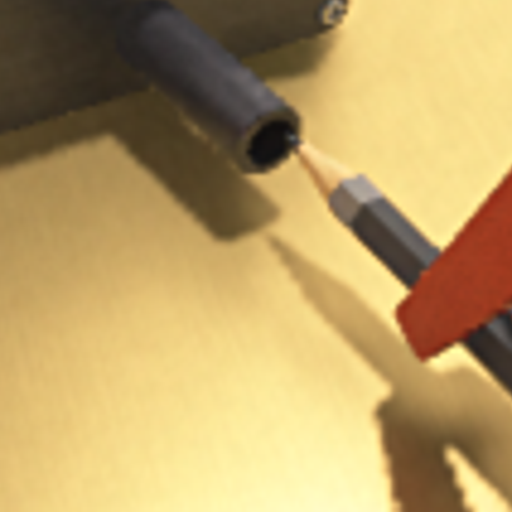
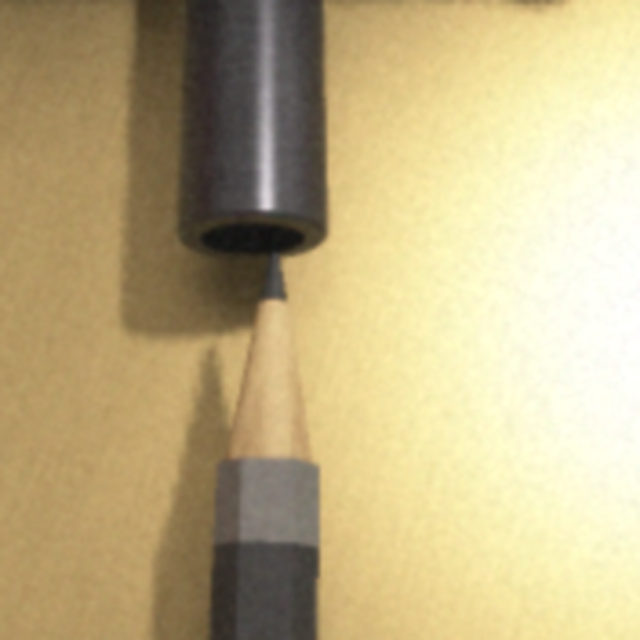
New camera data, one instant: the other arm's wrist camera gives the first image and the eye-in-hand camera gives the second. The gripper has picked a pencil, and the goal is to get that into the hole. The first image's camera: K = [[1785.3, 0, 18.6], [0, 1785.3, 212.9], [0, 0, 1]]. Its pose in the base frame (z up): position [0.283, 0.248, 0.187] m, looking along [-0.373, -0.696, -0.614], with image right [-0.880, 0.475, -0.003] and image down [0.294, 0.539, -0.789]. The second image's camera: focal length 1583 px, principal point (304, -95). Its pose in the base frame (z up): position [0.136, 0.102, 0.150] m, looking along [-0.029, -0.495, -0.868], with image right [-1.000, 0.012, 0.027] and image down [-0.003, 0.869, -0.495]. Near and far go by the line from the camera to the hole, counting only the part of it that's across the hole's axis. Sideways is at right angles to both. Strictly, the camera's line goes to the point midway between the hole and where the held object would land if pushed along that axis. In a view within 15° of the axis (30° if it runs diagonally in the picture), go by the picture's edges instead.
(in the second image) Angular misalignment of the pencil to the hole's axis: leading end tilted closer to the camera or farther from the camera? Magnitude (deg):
closer, 2°

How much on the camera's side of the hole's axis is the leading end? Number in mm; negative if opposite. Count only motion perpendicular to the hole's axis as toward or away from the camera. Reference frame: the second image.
2

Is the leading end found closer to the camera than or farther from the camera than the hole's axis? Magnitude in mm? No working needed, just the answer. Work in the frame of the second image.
closer, 2 mm

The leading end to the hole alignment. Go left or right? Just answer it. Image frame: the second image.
left

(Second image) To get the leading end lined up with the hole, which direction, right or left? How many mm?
left, 2 mm
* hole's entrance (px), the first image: (270, 142)
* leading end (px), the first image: (288, 135)
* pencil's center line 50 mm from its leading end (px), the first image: (482, 328)
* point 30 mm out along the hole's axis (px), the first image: (385, 244)
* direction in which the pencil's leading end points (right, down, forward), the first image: [-0.45, -0.58, 0.69]
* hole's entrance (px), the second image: (252, 239)
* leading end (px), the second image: (275, 253)
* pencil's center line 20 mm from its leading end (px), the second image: (267, 507)
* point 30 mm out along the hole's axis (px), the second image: (250, 624)
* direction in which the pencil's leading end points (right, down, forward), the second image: [0.02, -0.88, 0.47]
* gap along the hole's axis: 2 mm
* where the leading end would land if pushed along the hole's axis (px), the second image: (274, 232)
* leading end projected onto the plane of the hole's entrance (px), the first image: (281, 129)

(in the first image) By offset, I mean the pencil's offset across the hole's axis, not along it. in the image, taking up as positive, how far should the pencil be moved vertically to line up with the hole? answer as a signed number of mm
-3 mm
